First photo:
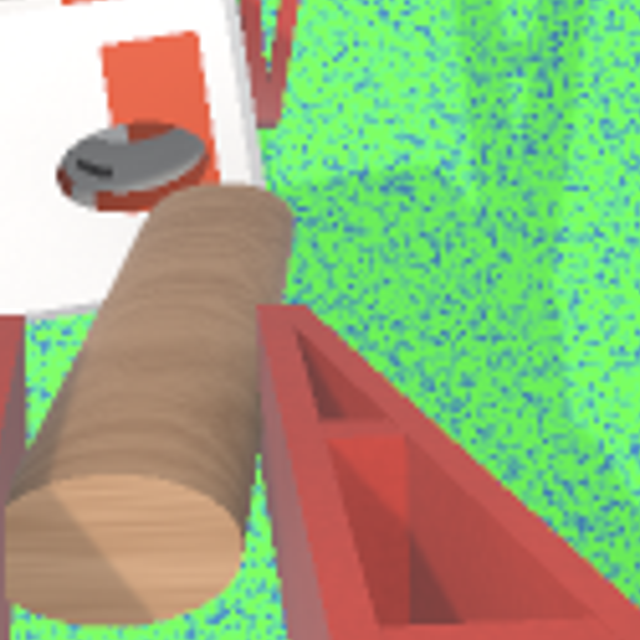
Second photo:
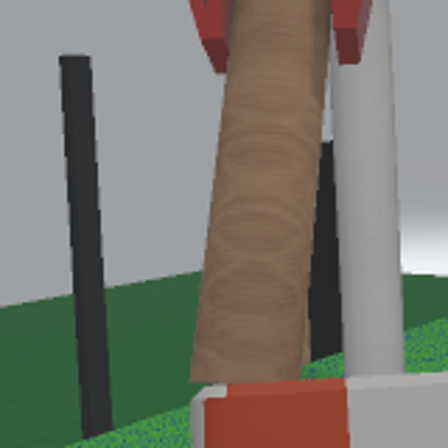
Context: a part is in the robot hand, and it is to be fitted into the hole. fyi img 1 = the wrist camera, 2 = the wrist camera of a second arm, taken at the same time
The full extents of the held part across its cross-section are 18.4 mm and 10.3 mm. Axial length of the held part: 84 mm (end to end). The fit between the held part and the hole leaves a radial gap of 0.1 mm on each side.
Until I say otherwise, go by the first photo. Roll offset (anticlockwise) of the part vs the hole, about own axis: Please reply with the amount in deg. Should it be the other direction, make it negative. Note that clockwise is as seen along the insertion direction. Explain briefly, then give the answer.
Across its tip, its midline runs from (145, 230) to (294, 220)
Matched to the hole, that would run from (145, 235) to (293, 216)
So it's rolled about 3° clockwise
So: -3
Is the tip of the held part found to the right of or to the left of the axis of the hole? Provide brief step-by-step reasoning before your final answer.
Tip at (219, 225), hole at (132, 167)
Gap along the axis ≈ 1.4 mm
Pushed straight in, it lands at (218, 222)
Its miss has a component of 86.1 px to the right
Scale that way ≈ 8.24 px/mm
Offset = 86.1 / 8.24 = 10.4 mm
So: right
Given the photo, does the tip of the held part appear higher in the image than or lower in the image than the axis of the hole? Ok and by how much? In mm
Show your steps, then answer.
Tip at (219, 225), hole at (132, 167)
Gap along the axis ≈ 1.4 mm
Pushed straight in, it lands at (218, 222)
Its miss has a component of 56.2 px toward the bottom of the picture
Scale that way ≈ 8.37 px/mm
Offset = 56.2 / 8.37 = 6.7 mm
So: 6.7 mm lower
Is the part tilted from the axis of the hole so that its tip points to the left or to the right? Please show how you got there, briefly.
Tip at (219, 225)
50 mm back along its center line: (170, 372)
If it were straight, that would be at (244, 367)
The difference has a component of 73.7 px to the left
At about 11.15 px/mm, that's 73.7 / 11.15 = 6.6 mm
Its rear end leans asin(6.6 / 50) = 8° that way, so its tip points to the right
So: right
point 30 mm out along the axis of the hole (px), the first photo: (130, 230)
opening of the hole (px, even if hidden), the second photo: (301, 388)
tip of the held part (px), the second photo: (244, 386)
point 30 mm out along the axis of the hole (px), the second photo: (293, 205)
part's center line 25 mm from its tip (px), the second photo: (259, 239)
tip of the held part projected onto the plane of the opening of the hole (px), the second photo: (244, 394)
